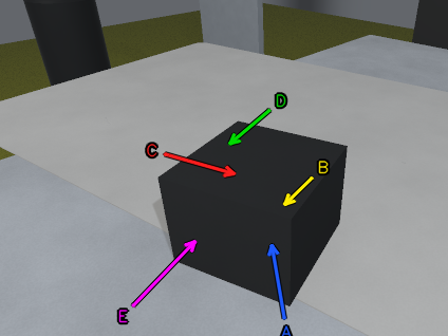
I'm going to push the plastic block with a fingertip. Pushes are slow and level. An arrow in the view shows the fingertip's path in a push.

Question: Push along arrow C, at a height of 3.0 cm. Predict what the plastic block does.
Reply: It slides along with almost no turn.

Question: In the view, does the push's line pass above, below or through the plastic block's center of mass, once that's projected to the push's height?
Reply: Through it
